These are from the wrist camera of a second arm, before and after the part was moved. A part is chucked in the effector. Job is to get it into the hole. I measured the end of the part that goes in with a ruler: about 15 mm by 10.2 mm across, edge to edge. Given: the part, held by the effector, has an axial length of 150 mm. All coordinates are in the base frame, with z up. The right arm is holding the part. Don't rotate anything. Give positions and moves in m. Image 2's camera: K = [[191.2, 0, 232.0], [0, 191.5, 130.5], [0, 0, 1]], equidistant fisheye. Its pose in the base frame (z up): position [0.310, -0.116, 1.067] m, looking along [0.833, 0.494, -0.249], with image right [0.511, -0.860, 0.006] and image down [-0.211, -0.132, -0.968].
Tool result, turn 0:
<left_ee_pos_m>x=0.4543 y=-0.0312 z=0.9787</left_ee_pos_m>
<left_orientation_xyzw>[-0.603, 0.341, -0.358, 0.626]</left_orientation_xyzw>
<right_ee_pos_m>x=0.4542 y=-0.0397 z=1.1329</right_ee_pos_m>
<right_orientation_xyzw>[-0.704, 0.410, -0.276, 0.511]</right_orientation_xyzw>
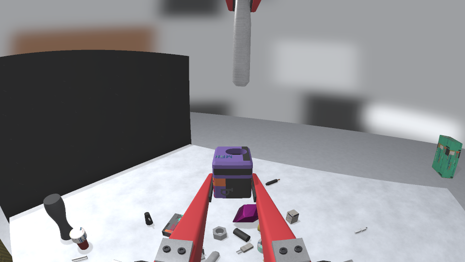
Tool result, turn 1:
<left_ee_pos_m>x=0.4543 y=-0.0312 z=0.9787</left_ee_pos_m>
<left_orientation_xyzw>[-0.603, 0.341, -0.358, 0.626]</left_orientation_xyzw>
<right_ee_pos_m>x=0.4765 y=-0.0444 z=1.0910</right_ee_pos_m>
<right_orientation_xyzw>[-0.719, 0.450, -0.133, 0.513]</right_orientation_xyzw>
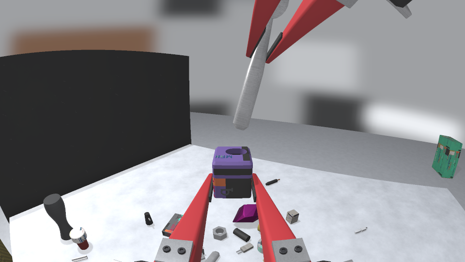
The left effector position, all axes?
x=0.4543 y=-0.0312 z=0.9787
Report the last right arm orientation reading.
[-0.719, 0.450, -0.133, 0.513]
